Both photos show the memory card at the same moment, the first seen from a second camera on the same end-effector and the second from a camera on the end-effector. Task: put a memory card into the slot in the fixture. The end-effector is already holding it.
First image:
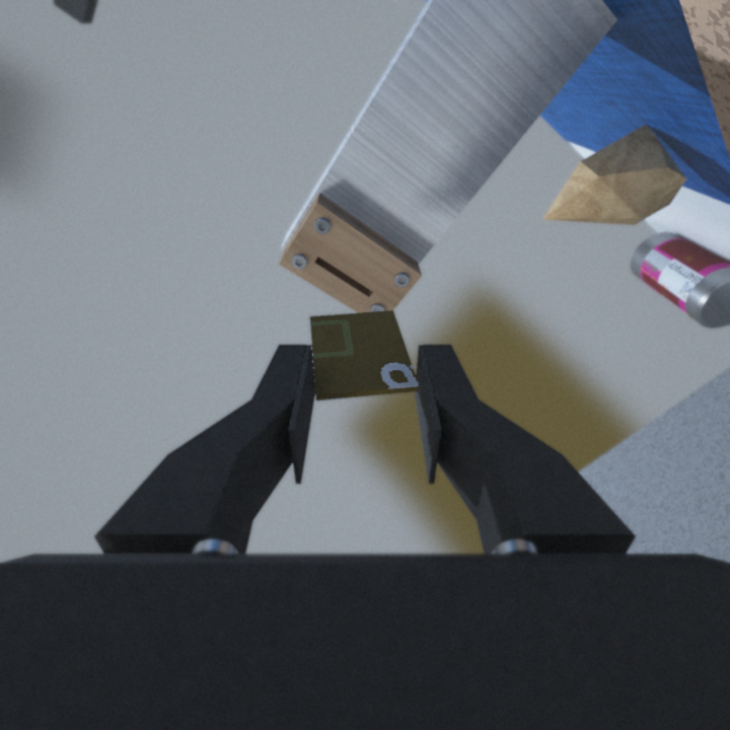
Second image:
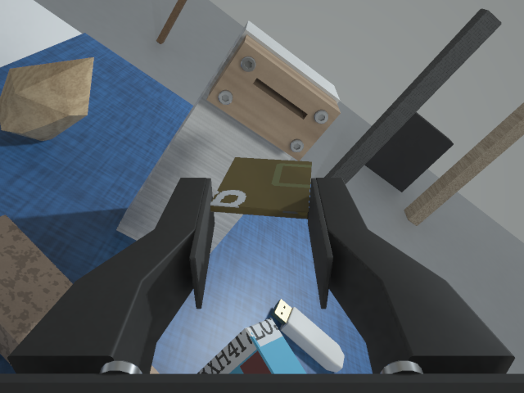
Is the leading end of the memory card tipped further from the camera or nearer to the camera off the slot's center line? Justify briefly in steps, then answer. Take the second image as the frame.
Leading end at (273,162)
30 mm back along its center line: (259,208)
If it were straight, that would be at (273,218)
The difference has a component of 10.1 px nearer to the camera
At about 3.32 px/mm, that's 10.1 / 3.32 = 3.0 mm
Its back end leans asin(3.0 / 30) = 6° that way, so its leading end points further from the camera
=> further
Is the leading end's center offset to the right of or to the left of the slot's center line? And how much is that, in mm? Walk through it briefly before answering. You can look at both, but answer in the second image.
Leading end at (273,162), slot at (280,99)
Gap along the axis ≈ 40.9 mm
Pushed straight in, it lands at (273,114)
Its miss has a component of 8.1 px to the left
Scale that way ≈ 2.55 px/mm
Offset = 8.1 / 2.55 = 3.2 mm
=> 3.2 mm left
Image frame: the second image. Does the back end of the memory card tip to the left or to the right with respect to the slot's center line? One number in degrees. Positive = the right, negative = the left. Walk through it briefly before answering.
Leading end at (273,162)
30 mm back along its center line: (259,208)
If it were straight, that would be at (273,218)
The difference has a component of 13.3 px to the left
At about 4.05 px/mm, that's 13.3 / 4.05 = 3.3 mm
Its back end leans asin(3.3 / 30) = 6° that way, so its leading end points to the right
=> -6
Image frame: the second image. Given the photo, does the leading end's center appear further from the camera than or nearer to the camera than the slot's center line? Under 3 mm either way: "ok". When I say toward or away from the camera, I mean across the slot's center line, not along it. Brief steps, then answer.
The second image: leading end at (273,162), slot at (280,99)
The first image: leading end at (352,315), slot at (344,277)
Let g be the gap along the axis, d the offset away from the second image's camera, and s the offset to the right in the second image
s ≈ -3.2 mm
In the second image it looks 18.9 mm out along the axis: 0.33 g + 0.94 d + 0.03 s = 18.9
In the first image it looks 10.7 mm out along the axis: 0.4 g - 0.91 d + 0.1 s = 10.7
Solving: g = 40.9 mm, d = 5.9 mm
=> further
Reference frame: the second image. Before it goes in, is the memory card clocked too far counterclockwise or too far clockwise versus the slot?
counterclockwise
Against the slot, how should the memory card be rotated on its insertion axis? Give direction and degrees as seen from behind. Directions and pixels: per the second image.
Clockwise 35°
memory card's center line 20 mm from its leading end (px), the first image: (361,360)
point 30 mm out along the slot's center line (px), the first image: (343,316)
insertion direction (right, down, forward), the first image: [-0.02, -0.57, 0.82]
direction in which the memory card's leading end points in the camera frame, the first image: [-0.14, -0.65, 0.75]
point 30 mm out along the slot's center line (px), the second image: (282,130)
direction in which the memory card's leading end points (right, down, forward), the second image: [0.14, -0.45, 0.88]
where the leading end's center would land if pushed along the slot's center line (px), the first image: (352,262)
